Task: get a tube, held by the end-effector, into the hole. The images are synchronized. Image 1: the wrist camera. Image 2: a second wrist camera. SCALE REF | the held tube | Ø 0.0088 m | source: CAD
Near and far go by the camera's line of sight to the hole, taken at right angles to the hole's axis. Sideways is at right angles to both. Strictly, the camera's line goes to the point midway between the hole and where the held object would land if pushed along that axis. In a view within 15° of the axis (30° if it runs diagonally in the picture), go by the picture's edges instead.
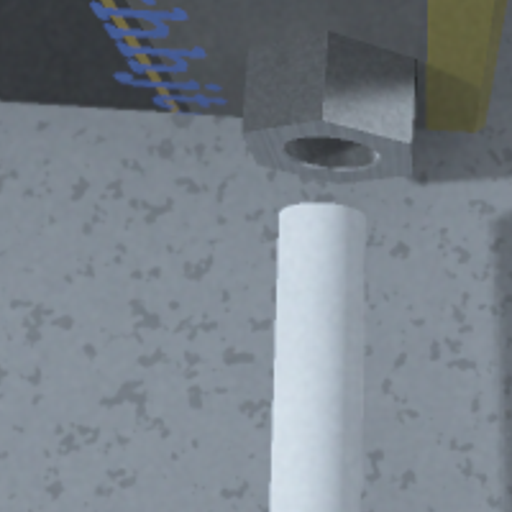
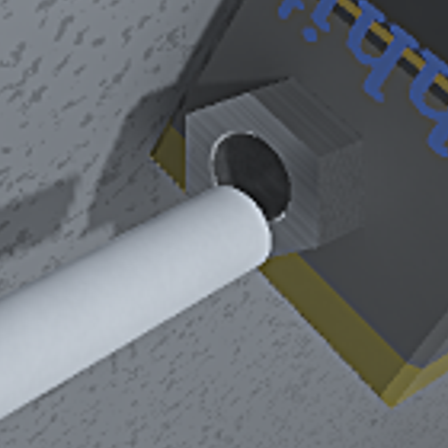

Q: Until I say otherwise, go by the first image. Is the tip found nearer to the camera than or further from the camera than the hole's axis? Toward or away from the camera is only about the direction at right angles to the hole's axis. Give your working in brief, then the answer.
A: The first image: tip at (323, 217), hole at (330, 155)
The second image: tip at (234, 226), hole at (249, 177)
Let g be the gap along the axis, d the offset away from the first image's camera, and s the offset to the right in the first image
s ≈ -0.4 mm
In the first image it looks 6.3 mm out along the axis: 0.95 g + 0.32 d = 6.3
In the second image it looks 3.9 mm across the axis (down is positive): -0.94 d + 0.33 s = 3.9
Solving: g = 8.1 mm, d = -4.3 mm
Answer: nearer
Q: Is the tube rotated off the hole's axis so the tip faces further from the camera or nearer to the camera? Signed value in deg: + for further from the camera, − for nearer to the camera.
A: +3
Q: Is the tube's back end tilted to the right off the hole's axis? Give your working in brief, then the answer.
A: Tip at (323, 217)
20 mm back along its center line: (318, 411)
If it were straight, that would be at (309, 412)
The difference has a component of 8.9 px to the right
At about 10.16 px/mm, that's 8.9 / 10.16 = 0.9 mm
Its back end leans asin(0.9 / 20) = 3° that way, so its tip points to the left
Answer: yes
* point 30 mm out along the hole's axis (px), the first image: (311, 433)
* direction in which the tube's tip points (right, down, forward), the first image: [0.00, -0.99, 0.15]
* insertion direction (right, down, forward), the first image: [0.05, -0.99, 0.12]
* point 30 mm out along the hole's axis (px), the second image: (72, 250)
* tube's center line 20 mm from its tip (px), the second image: (115, 292)
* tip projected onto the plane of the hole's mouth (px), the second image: (277, 207)
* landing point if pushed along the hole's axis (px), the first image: (328, 140)
